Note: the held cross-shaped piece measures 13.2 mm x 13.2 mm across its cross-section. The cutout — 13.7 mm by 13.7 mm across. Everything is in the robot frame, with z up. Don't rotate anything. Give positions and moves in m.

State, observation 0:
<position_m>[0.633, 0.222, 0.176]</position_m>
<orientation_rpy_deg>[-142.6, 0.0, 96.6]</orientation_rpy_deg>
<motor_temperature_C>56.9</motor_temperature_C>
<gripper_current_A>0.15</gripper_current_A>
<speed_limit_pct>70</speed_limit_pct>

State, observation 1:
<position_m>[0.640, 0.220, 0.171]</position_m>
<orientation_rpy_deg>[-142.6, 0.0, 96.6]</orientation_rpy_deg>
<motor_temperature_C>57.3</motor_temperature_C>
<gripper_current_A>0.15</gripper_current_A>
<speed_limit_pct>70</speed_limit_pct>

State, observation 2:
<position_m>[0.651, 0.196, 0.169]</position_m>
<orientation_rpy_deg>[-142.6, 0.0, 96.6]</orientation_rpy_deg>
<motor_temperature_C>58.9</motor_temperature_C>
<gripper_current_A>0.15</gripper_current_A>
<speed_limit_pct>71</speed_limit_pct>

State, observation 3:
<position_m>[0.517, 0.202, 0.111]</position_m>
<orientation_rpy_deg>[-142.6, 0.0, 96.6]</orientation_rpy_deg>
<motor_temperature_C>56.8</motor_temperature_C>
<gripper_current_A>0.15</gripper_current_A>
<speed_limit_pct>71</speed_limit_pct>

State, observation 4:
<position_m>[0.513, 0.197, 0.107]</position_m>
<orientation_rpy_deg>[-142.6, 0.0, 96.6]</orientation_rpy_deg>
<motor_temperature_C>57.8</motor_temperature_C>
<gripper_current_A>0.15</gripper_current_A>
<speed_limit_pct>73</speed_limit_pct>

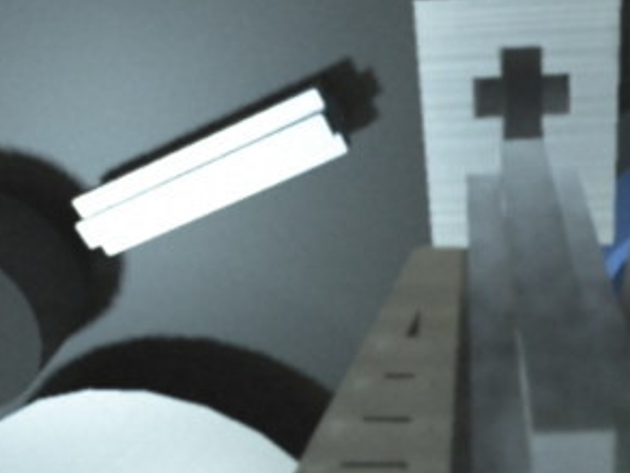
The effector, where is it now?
[0.513, 0.197, 0.107]

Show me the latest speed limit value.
73%

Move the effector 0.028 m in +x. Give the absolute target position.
[0.541, 0.197, 0.107]
